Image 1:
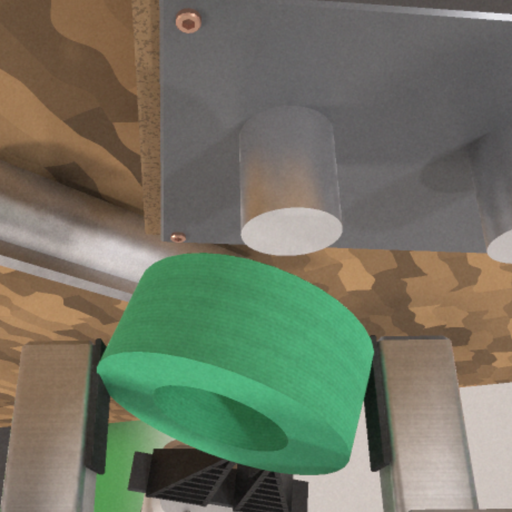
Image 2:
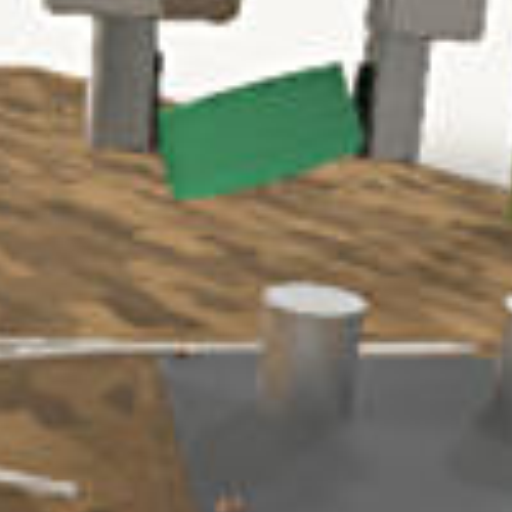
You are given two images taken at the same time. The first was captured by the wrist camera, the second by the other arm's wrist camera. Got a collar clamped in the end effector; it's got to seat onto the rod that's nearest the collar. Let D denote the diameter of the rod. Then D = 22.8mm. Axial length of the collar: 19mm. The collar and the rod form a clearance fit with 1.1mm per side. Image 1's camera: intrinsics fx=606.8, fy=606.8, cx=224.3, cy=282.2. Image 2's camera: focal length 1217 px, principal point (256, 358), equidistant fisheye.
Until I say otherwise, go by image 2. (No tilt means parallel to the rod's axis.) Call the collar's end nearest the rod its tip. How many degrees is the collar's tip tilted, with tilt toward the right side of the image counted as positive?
21°
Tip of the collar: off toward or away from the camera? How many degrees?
Toward, 2°
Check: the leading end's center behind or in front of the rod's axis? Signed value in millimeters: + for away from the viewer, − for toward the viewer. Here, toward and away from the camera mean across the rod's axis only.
9.2
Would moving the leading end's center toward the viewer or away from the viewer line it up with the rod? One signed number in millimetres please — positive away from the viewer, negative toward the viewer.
-9.2
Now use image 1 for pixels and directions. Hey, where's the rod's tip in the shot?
(291, 233)
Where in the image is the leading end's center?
(252, 327)
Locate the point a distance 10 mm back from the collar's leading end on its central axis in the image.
(235, 374)
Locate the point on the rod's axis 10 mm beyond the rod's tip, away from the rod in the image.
(293, 273)
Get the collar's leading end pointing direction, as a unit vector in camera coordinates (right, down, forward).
[0.32, -0.80, 0.50]
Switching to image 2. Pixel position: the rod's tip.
(315, 298)
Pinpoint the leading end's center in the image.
(268, 169)
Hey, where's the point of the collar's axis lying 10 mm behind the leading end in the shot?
(256, 127)
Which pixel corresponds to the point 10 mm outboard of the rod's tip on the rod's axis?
(319, 256)
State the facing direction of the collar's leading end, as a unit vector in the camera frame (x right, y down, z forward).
[0.27, 0.92, 0.27]
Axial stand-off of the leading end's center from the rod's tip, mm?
26.9 mm
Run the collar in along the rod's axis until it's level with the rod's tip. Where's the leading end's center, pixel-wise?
(257, 282)
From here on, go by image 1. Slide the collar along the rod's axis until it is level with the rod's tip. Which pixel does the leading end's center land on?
(248, 204)
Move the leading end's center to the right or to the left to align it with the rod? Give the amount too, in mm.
Right, 8.9 mm
